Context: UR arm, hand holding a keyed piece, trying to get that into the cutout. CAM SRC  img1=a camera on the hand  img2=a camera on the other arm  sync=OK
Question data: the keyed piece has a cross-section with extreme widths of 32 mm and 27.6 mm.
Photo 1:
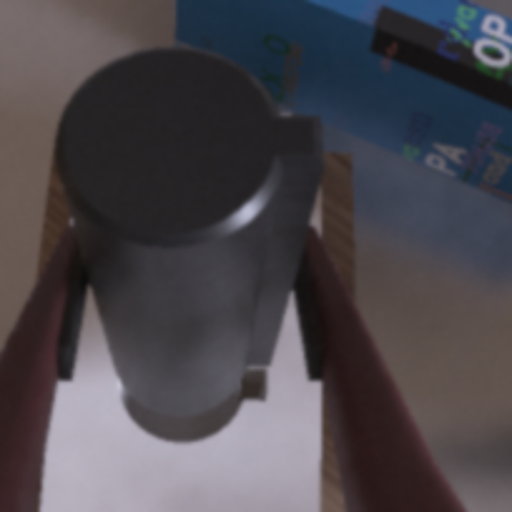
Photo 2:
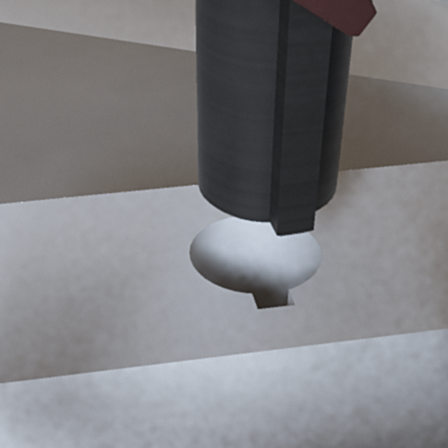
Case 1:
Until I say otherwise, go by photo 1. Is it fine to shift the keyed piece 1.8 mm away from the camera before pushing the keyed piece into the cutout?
No. That move goes the wrong way. Turn the keyed piece 3° clockwise, as seen from its upper end. Shift the keyed piece 1.8 mm toward the camera. Then slide it straight in.
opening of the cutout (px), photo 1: (182, 380)
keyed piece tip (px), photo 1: (180, 351)
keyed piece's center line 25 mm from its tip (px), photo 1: (178, 311)
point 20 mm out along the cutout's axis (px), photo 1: (181, 353)
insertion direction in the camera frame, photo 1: [0.00, 0.43, 0.90]
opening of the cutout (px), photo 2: (255, 252)
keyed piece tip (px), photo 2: (266, 187)
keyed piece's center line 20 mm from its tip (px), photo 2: (271, 93)
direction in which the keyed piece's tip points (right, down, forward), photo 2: [0.02, 0.73, 0.68]
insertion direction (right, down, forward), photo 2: [0.00, 0.73, 0.68]
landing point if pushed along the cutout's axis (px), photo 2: (262, 250)
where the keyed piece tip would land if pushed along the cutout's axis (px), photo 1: (180, 372)
